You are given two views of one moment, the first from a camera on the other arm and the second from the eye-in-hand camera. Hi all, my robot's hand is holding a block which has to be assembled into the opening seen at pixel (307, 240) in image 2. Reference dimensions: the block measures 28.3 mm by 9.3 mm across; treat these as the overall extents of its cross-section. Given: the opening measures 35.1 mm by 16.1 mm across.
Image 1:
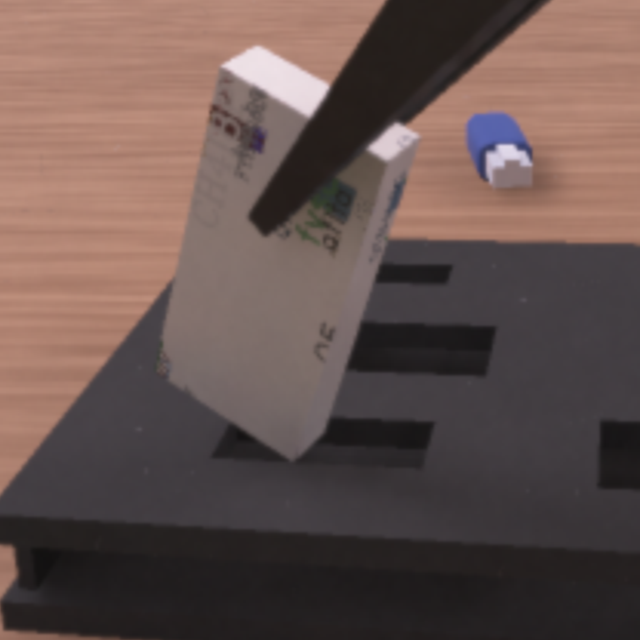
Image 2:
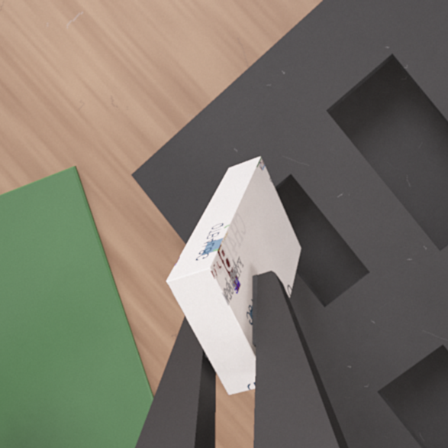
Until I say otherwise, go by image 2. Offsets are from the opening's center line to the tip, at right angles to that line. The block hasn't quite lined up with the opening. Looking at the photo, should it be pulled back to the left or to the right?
It should be pulled back to the right.
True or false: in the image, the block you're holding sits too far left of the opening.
True
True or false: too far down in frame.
False
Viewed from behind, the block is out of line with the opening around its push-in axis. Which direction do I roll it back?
Counterclockwise
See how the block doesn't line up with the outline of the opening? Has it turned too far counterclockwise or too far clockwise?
clockwise
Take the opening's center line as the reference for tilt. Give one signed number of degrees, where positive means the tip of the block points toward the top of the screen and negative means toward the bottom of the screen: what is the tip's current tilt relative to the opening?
24
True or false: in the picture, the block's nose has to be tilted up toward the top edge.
False
